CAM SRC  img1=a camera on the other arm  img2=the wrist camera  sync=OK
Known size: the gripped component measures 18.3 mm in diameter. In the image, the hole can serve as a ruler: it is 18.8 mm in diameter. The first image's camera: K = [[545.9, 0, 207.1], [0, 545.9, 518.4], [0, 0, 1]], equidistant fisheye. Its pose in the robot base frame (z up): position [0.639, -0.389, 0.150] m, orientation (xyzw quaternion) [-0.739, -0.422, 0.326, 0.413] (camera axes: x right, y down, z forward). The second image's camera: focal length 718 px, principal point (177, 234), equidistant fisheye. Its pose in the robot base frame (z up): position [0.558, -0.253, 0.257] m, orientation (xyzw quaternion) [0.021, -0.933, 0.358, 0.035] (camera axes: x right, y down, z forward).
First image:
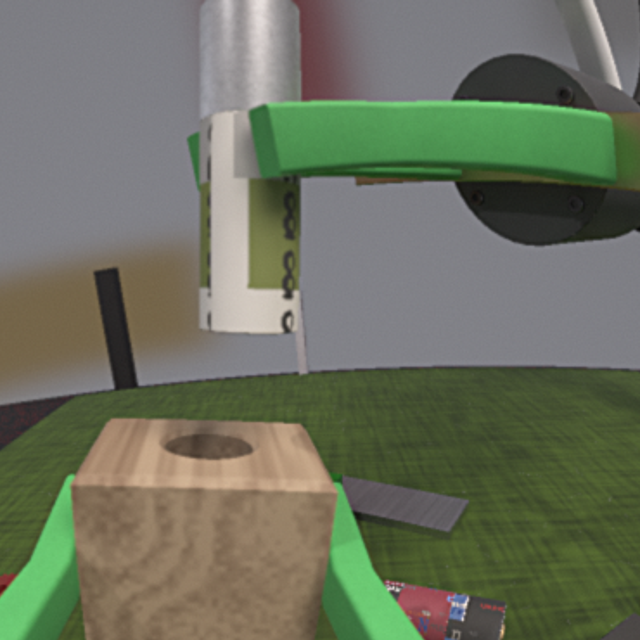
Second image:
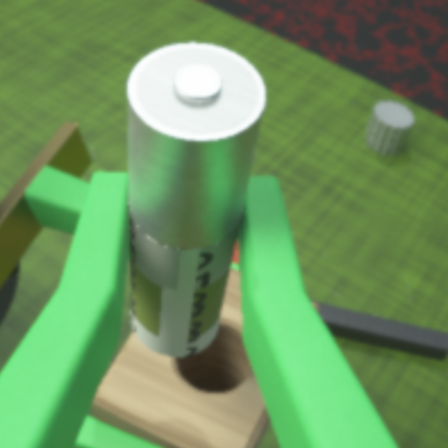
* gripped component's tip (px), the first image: (248, 330)
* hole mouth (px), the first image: (209, 442)
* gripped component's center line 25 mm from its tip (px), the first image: (250, 198)
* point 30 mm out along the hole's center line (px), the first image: (213, 299)
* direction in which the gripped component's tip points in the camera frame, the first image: [0.00, 0.91, 0.42]
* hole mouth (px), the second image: (214, 355)
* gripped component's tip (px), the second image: (175, 317)
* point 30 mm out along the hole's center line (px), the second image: (222, 295)
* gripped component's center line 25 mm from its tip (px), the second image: (181, 251)
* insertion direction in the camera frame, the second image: [-0.01, 0.55, 0.83]
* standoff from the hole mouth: 25.0 mm
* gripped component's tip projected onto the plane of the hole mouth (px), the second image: (174, 365)
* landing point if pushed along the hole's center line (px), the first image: (242, 454)
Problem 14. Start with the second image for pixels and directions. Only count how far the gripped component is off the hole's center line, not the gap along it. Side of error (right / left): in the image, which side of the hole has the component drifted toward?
Left
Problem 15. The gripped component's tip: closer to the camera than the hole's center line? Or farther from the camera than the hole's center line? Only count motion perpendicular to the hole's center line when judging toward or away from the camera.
closer
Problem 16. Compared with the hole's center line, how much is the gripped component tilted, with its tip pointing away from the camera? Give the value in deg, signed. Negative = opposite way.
-1
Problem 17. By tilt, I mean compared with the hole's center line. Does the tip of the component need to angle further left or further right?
Further right
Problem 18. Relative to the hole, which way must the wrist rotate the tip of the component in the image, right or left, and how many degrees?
Right, 2 degrees
